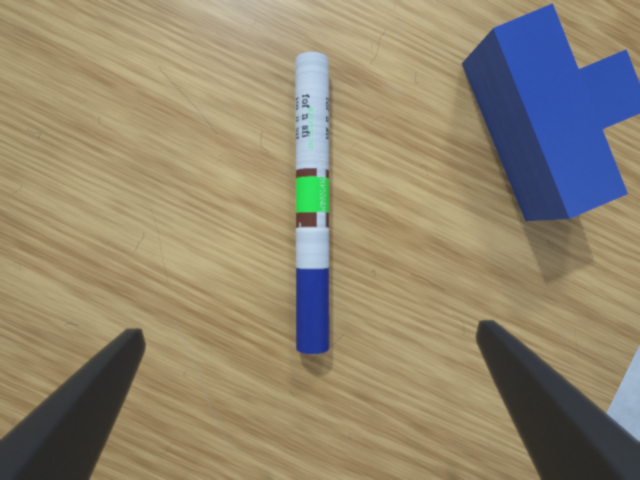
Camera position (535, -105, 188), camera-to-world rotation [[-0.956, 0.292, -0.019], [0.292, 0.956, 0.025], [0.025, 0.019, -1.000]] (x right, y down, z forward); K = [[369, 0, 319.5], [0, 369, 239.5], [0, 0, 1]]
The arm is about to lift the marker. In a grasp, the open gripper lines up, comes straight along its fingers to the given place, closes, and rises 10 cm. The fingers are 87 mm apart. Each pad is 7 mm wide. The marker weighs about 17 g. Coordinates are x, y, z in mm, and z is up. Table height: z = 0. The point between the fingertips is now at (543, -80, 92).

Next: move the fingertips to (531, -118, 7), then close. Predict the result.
It's held firmly, and lifts cleanly.
